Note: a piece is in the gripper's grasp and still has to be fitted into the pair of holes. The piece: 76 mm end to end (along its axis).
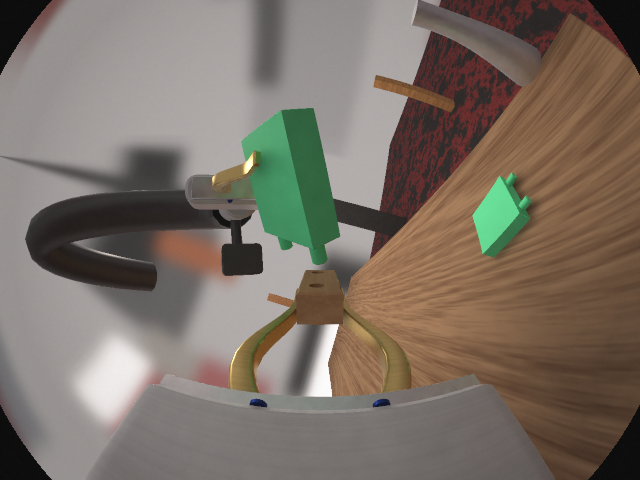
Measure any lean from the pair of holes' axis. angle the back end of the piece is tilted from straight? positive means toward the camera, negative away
+17.6°
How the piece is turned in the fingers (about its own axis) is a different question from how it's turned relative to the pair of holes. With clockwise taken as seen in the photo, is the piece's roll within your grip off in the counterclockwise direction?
Yes
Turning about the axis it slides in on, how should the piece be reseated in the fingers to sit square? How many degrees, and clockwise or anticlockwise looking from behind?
8.4 degrees clockwise
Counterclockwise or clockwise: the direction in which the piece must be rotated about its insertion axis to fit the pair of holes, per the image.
clockwise
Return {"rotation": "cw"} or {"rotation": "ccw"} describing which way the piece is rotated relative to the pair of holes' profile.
{"rotation": "ccw"}
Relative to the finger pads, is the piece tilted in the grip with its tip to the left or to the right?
right
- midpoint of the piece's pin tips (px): (301, 254)
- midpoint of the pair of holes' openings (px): (317, 278)
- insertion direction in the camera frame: [0.00, 1.00, 0.04]
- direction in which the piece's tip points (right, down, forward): [0.21, 0.92, 0.34]
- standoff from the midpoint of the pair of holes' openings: 14.7 mm
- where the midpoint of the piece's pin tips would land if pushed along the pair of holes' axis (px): (301, 278)
